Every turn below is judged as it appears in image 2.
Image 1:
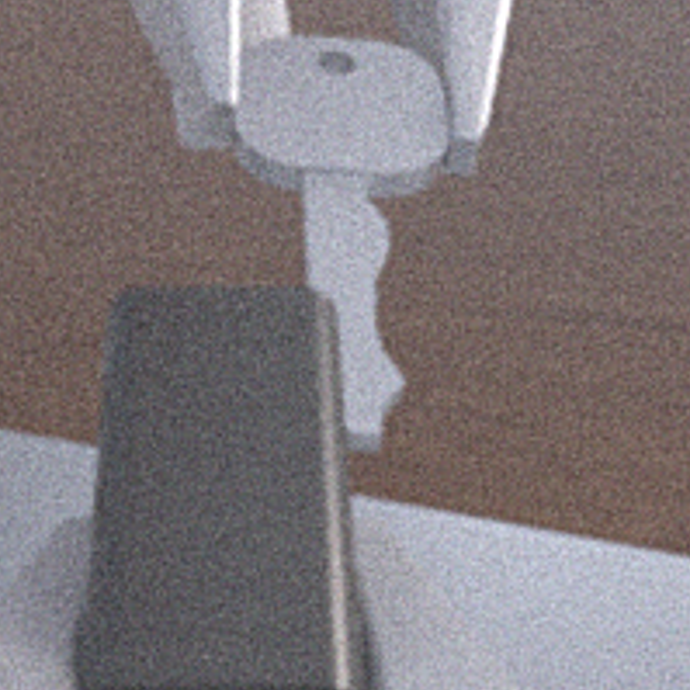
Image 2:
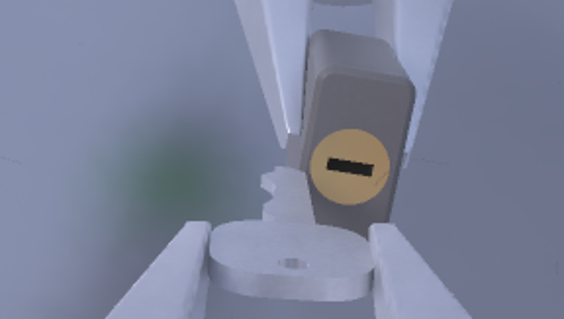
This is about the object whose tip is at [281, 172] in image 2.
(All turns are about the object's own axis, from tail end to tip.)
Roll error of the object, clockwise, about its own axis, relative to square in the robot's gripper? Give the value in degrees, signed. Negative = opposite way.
+4.0
